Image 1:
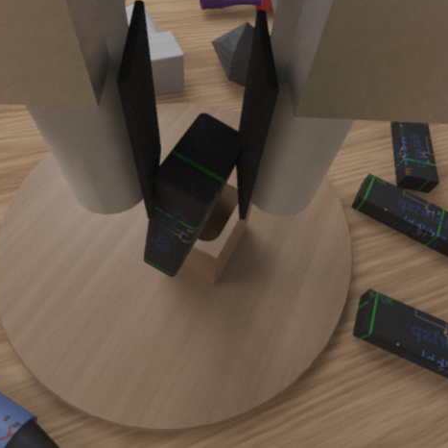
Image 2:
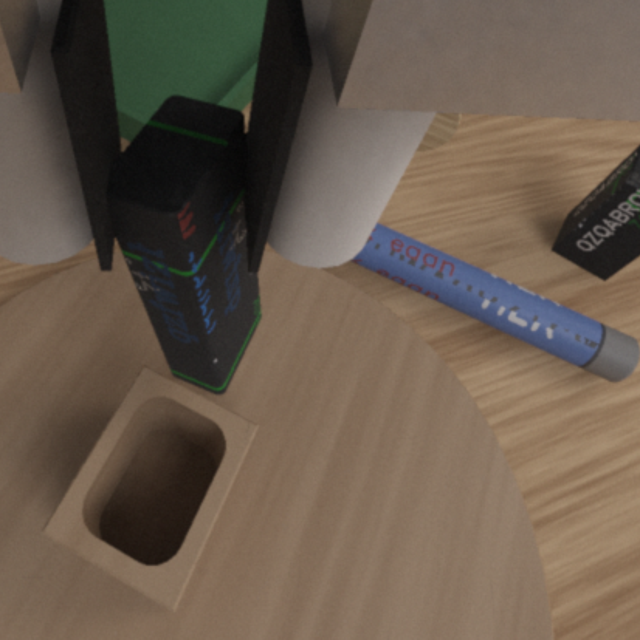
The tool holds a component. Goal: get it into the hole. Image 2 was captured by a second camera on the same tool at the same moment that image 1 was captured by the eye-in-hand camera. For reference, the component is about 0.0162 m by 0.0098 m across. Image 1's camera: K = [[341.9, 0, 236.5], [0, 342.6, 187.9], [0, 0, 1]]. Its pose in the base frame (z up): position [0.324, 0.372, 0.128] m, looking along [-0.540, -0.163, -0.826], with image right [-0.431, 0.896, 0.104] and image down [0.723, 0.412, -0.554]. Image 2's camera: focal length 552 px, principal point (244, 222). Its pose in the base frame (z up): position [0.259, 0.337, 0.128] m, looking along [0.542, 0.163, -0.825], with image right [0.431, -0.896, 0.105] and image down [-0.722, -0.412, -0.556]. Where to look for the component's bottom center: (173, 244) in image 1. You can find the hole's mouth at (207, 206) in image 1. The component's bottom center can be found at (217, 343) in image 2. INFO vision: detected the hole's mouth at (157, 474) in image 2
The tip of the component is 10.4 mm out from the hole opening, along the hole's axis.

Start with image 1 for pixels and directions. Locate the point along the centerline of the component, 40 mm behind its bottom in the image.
(199, 169)

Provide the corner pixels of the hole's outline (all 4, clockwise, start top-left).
(201, 171), (245, 191), (213, 246), (166, 223)

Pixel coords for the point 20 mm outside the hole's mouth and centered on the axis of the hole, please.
(209, 170)

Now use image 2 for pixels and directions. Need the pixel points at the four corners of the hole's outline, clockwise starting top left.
(149, 387), (235, 432), (166, 578), (69, 521)

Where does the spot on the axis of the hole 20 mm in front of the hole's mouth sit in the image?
(153, 447)

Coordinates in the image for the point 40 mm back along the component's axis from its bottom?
(180, 179)

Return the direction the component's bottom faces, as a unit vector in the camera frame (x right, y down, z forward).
[0.07, 0.62, 0.78]

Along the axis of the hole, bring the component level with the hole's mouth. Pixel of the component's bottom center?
(214, 364)

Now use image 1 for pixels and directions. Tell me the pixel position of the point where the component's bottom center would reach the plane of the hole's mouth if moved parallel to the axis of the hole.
(175, 258)

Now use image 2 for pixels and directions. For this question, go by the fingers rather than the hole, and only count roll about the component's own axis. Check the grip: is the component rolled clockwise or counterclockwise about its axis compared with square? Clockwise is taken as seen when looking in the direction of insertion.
clockwise

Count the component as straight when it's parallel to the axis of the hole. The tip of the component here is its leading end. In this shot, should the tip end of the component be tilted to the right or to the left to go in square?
It should be tilted to the left.

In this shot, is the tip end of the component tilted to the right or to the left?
It's tilted to the right.

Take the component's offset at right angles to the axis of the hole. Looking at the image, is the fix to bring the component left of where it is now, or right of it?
The fix is to bring it left.

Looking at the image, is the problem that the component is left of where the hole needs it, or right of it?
It's right of it.

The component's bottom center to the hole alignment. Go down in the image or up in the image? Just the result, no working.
down

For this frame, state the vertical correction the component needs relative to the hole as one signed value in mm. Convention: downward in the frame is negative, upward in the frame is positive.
-18.7 mm

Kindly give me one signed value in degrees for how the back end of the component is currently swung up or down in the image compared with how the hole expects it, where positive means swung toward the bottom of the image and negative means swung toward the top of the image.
-4.7°

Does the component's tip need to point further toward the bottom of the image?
No

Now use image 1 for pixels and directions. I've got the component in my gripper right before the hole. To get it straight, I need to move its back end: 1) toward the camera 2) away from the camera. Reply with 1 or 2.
2

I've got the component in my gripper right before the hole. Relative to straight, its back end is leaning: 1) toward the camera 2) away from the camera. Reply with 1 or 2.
1
